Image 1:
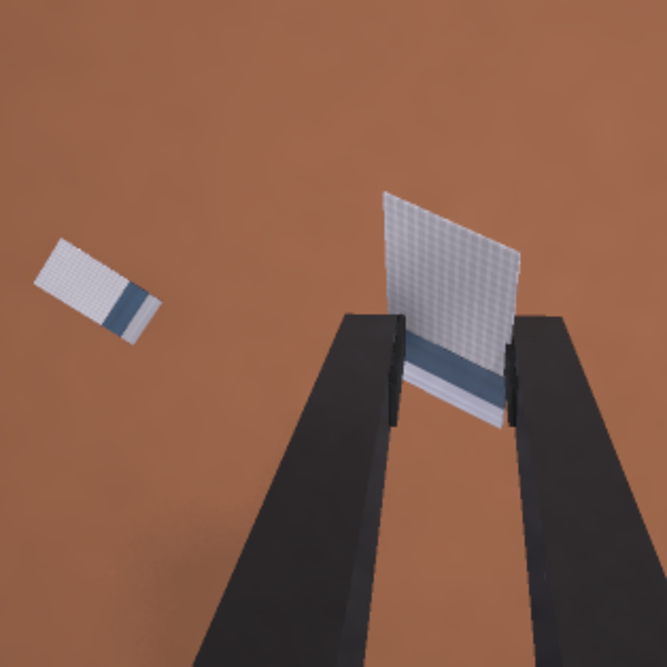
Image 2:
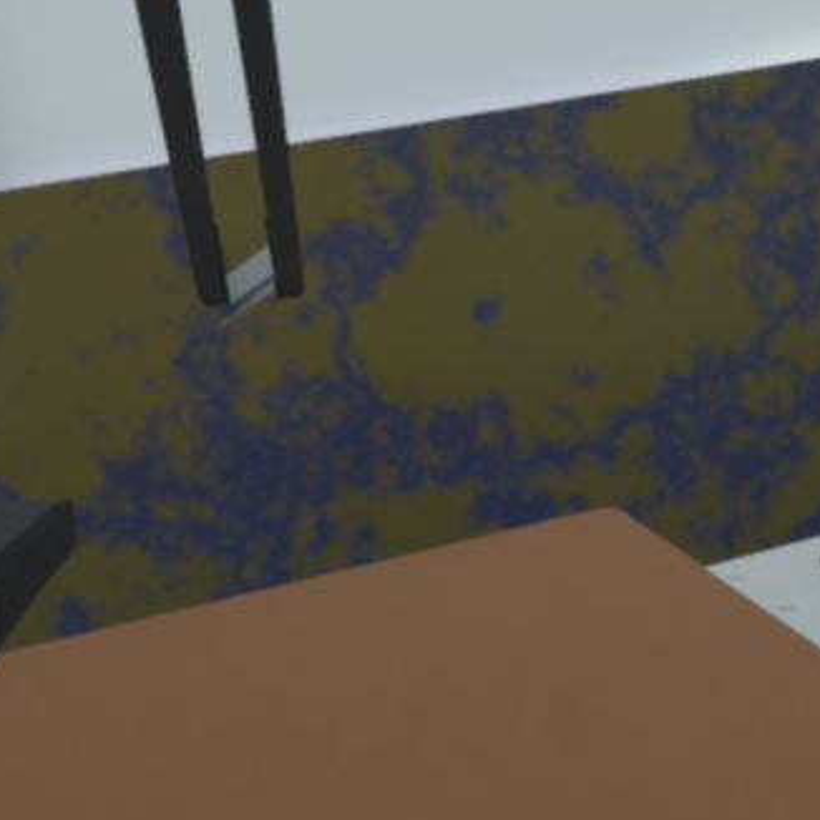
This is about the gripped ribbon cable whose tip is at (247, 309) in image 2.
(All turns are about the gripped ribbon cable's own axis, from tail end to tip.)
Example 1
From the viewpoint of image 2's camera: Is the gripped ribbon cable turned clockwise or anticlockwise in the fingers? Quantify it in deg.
anticlockwise, 31°

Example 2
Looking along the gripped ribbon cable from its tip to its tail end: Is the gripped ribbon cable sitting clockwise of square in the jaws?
no
